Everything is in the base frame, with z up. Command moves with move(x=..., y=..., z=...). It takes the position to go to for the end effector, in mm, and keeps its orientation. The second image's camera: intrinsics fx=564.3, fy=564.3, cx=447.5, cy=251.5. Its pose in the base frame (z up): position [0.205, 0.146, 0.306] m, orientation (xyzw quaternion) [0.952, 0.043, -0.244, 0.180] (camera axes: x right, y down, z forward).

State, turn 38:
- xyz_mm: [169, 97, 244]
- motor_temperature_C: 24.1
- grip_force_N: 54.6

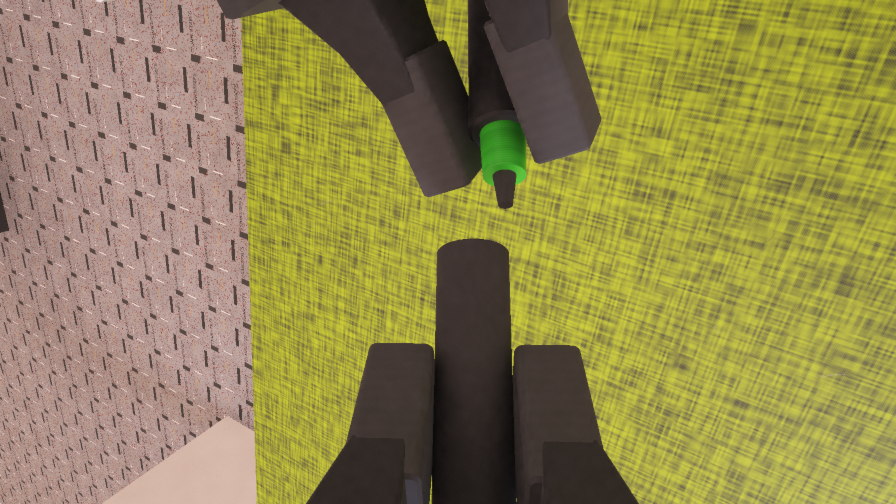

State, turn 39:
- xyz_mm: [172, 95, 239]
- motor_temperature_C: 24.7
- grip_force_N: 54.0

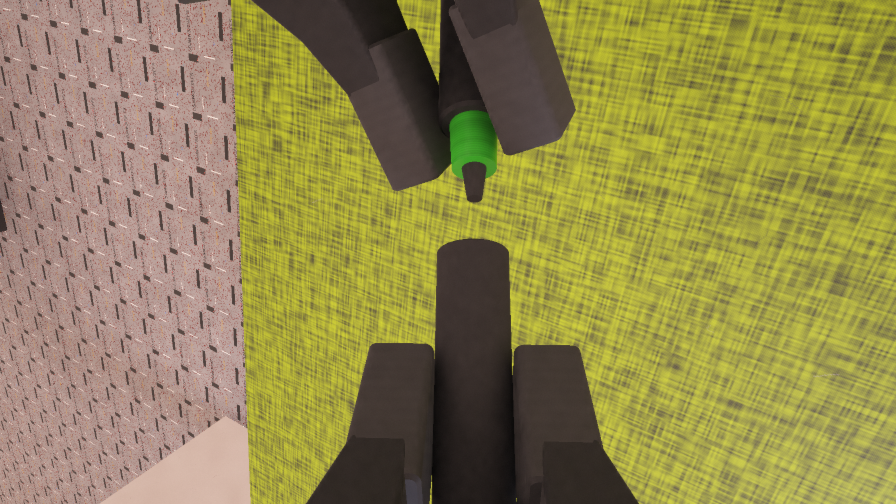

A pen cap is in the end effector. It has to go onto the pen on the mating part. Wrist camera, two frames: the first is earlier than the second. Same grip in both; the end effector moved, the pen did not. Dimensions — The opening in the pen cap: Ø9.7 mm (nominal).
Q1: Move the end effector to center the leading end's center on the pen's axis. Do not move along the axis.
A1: move(x=174, y=100, z=243)
